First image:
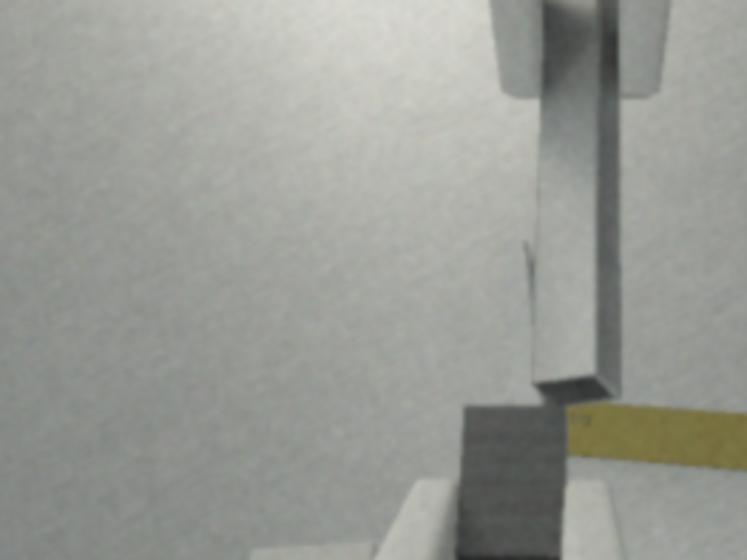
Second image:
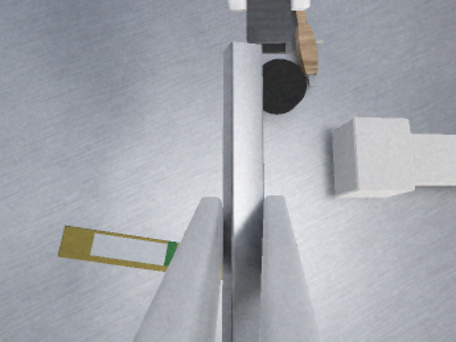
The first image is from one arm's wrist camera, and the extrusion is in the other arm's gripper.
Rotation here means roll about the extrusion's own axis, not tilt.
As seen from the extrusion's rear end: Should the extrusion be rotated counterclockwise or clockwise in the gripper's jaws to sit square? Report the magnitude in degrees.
Counterclockwise, 21°
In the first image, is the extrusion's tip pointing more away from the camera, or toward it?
Toward
